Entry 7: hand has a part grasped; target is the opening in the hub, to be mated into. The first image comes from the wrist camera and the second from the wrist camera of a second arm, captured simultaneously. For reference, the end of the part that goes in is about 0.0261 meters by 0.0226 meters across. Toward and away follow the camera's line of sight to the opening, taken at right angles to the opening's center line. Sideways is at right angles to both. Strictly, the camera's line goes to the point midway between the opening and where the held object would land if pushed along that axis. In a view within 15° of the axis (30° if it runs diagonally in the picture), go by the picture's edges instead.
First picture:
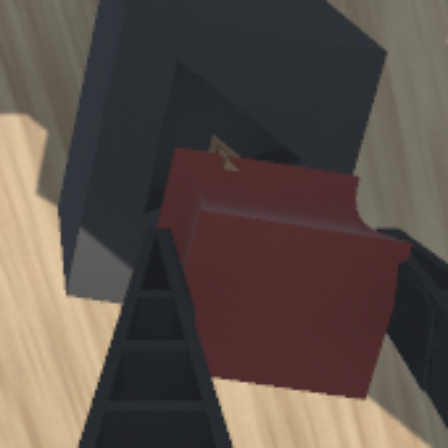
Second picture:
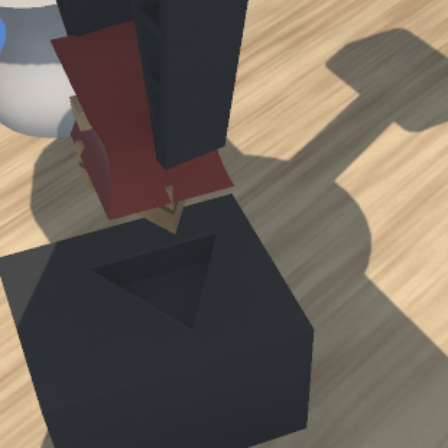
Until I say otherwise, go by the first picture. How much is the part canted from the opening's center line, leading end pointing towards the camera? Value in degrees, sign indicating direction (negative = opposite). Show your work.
Leading end at (238, 209)
20 mm back along its center line: (269, 274)
If it were straight, that would be at (269, 274)
The difference has a component of 0.0 px closer to the camera
At about 5.98 px/mm, that's 0.0 / 5.98 = 0.0 mm
Its back end leans asin(0.0 / 20) = 0° that way
Answer: 0
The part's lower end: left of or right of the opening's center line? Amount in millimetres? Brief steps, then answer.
Leading end at (238, 209), opening at (208, 147)
Gap along the axis ≈ 23.7 mm
Pushed straight in, it lands at (209, 149)
Its miss has a component of 0.3 px right
Scale that way ≈ 5.19 px/mm
Offset = 0.3 / 5.19 = 0.1 mm
Answer: Right, 0.1 mm
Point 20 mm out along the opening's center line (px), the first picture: (231, 196)
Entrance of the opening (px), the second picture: (165, 274)
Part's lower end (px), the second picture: (153, 192)
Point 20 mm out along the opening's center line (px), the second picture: (156, 205)
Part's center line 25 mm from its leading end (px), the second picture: (138, 81)
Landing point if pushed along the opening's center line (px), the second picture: (164, 275)
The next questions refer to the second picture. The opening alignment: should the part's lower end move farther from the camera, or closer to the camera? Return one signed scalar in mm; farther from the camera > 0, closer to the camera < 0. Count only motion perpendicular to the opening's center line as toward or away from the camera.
0.4
